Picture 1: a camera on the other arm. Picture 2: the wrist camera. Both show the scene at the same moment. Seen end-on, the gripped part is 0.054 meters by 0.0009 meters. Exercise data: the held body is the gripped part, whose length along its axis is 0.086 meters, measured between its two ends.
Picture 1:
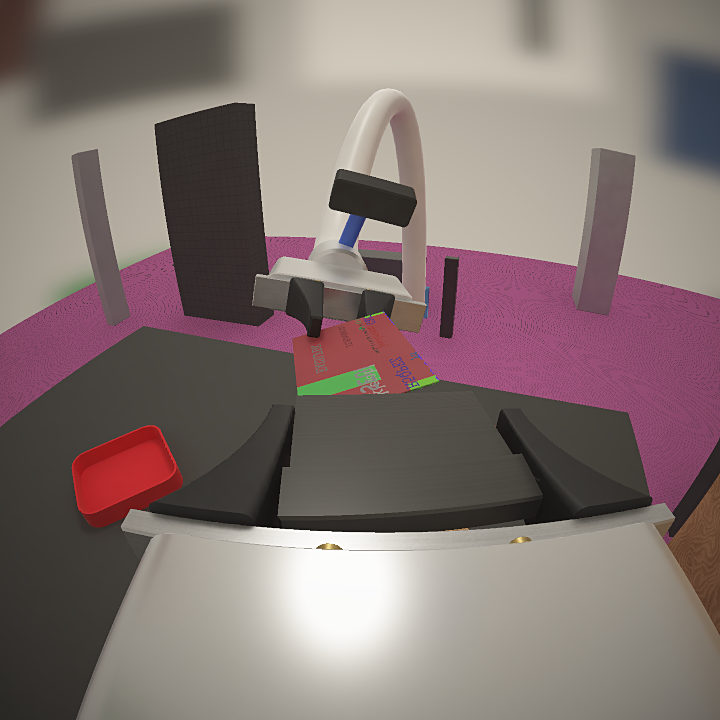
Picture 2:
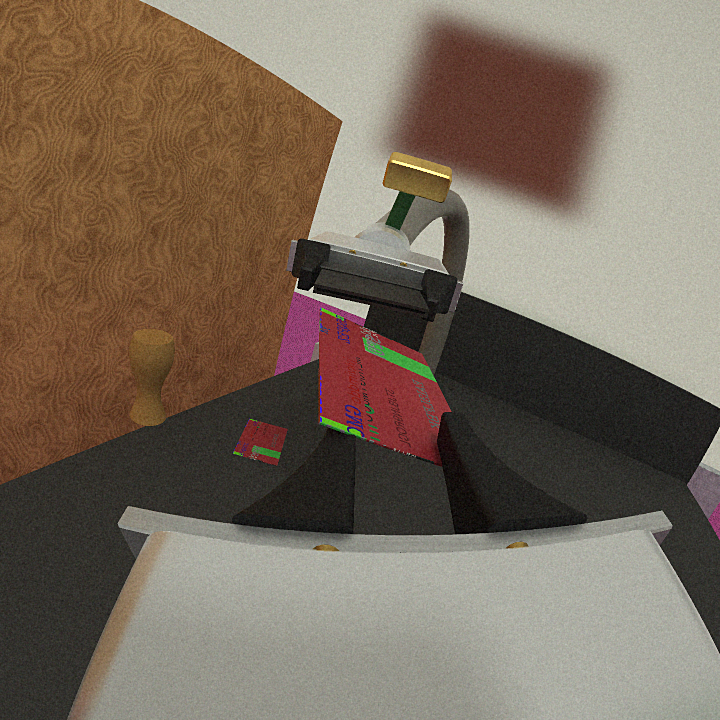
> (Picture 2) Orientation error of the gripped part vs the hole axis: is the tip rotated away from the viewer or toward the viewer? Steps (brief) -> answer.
If it were straight, the gripped part would be seen about 21° from end-on
It's seen about 24° from end-on
Its tail end leans 24 - 21 = 3° away from the viewer, so its tip points toward the viewer
=> toward
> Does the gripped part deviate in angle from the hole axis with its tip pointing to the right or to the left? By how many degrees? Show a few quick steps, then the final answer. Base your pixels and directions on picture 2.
Tip at (373, 332)
50 mm back along its center line: (390, 387)
If it were straight, that would be at (375, 383)
The difference has a component of 13.9 px to the right
At about 2.88 px/mm, that's 13.9 / 2.88 = 4.8 mm
Its tail end leans asin(4.8 / 50) = 6° that way, so its tip points to the left
=> left, 6°
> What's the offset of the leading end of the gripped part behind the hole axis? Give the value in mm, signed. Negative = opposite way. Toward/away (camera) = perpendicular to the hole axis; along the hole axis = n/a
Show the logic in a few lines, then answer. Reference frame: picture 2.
Picture 2: tip at (373, 332), hole at (371, 300)
Picture 1: tip at (371, 403), hole at (387, 399)
Let g be the gap along the axis, d the offset away from picture 2's camera, and s the offset to the right in picture 2
s ≈ -0.1 mm
In picture 2 it looks 14.4 mm out along the axis: 0.28 g + 0.96 d = 14.4
In picture 1 it looks 0.4 mm out along the axis: 0.54 g - 0.7 d + 0.47 s = 0.4
Solving: g = 14.7 mm, d = 10.7 mm
=> 10.7
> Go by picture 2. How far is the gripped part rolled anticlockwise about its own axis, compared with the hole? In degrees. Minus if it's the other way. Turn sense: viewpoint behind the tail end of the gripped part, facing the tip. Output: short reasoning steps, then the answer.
Across its tip, its midline runs from (322, 309) to (419, 353)
Matched to the hole, that would run from (318, 322) to (424, 341)
So it's rolled about 15° clockwise
=> -15
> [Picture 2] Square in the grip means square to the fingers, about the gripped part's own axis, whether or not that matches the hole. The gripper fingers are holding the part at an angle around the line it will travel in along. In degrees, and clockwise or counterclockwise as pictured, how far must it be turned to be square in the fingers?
25 degrees, counterclockwise
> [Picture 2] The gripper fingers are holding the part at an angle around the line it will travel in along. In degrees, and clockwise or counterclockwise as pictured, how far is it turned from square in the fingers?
25 degrees, clockwise
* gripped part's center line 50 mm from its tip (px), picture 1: (348, 350)
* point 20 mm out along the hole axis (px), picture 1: (378, 371)
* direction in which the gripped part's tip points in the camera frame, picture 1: [0.19, 0.41, -0.89]
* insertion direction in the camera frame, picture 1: [0.09, 0.43, -0.90]
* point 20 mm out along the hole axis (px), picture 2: (372, 313)
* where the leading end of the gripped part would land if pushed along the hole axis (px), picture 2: (372, 321)
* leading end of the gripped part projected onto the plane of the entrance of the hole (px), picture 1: (376, 426)
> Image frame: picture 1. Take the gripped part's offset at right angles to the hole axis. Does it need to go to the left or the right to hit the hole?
right
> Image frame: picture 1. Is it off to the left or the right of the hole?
left
